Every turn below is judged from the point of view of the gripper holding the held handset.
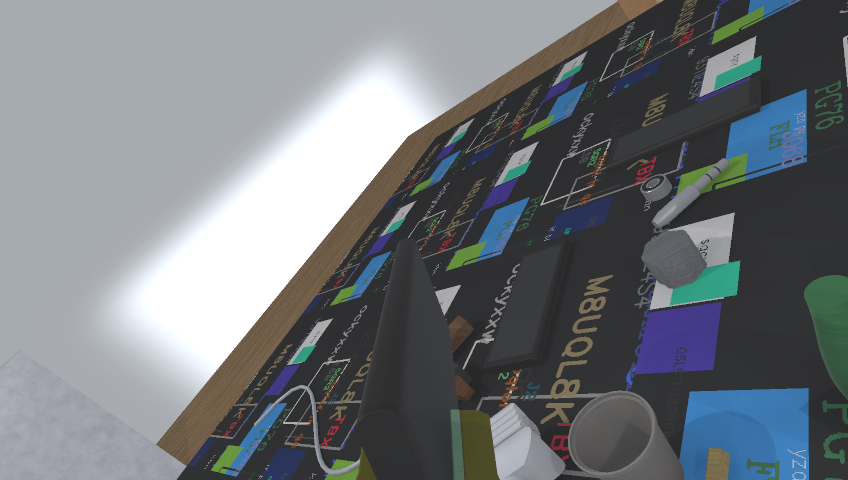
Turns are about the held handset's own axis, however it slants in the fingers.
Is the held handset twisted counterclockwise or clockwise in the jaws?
Counterclockwise
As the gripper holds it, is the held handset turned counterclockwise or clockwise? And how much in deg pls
Counterclockwise, 20°
